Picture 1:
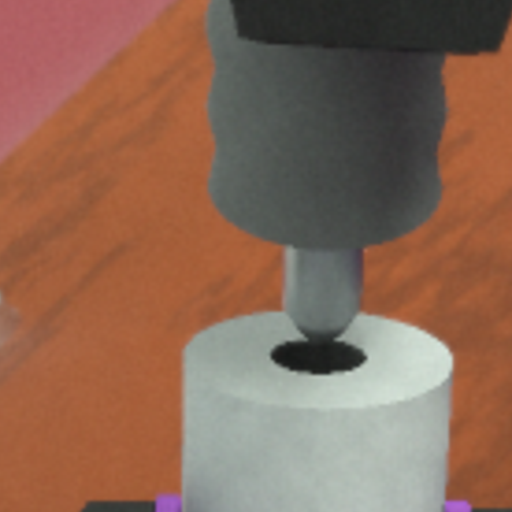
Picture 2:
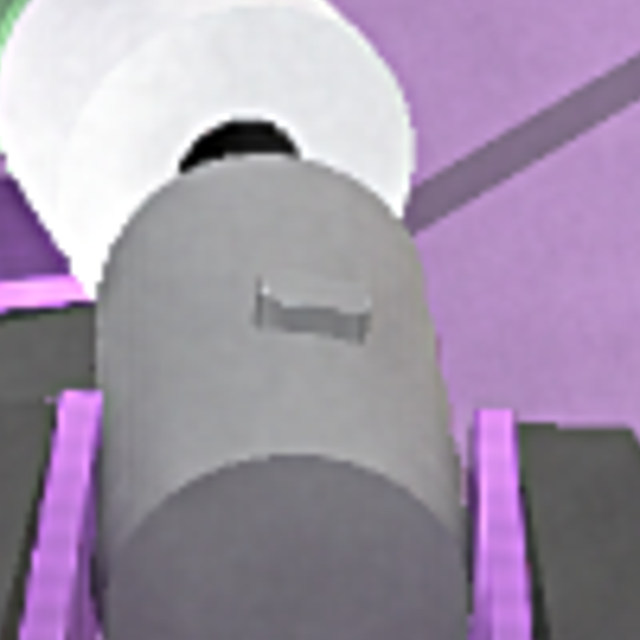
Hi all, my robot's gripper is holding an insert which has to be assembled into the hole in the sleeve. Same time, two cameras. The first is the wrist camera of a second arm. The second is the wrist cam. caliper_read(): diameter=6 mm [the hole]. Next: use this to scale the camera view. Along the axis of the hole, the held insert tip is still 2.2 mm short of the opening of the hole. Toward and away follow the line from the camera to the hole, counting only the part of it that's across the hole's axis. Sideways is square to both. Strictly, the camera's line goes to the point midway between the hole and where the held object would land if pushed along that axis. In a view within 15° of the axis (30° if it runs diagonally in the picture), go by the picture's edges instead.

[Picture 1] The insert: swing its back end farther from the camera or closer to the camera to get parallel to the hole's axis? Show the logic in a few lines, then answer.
If it were straight, the insert would be seen about 70° from end-on
It's seen about 53° from end-on
Its back end leans 70 - 53 = 17° closer to the camera, so its tip points farther from the camera
So: farther
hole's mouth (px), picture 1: [318, 356]
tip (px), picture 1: [321, 325]
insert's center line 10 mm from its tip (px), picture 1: [324, 199]
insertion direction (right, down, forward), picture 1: [-0.03, 0.94, 0.33]
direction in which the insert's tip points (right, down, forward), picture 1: [-0.02, 0.81, 0.58]
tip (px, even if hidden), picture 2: [252, 200]
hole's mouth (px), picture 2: [239, 179]
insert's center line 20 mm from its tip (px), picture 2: [269, 401]
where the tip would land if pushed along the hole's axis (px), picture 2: [238, 182]
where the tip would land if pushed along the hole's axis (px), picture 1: [320, 356]
